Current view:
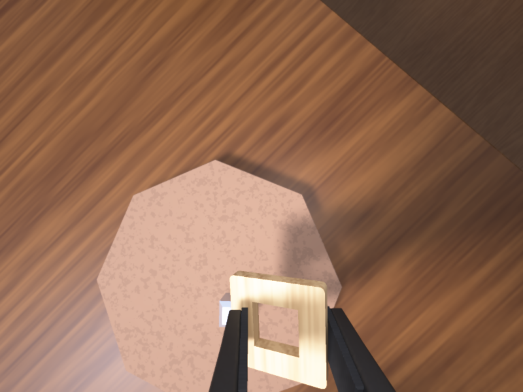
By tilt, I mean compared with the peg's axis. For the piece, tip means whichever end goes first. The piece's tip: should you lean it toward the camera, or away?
away
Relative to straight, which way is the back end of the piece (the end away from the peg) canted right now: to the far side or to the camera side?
Far side
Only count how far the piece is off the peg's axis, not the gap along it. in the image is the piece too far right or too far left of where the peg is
too far right
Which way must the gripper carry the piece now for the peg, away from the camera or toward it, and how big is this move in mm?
Away from the camera, 11.5 mm.
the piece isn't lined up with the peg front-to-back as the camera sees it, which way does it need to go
back, away from the camera
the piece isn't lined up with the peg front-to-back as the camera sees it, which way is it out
forward, toward the camera
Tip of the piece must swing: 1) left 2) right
1
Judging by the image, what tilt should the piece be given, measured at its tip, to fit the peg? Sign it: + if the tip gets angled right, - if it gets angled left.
-13.6°
